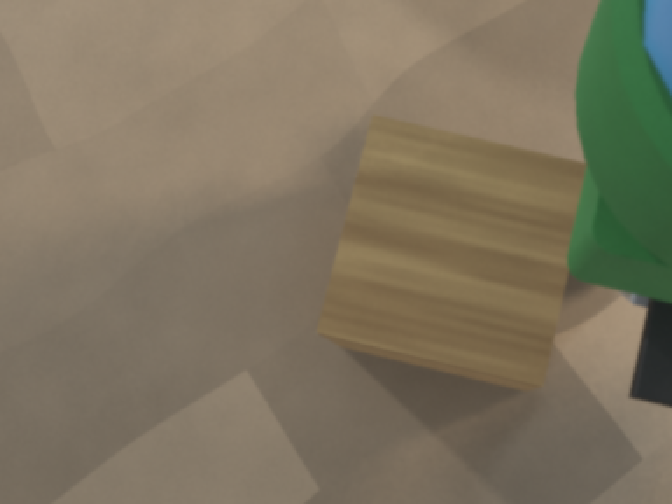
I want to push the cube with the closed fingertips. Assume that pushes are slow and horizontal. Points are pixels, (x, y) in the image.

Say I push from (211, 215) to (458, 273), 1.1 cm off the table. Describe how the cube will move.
It slides along with almost no turn.
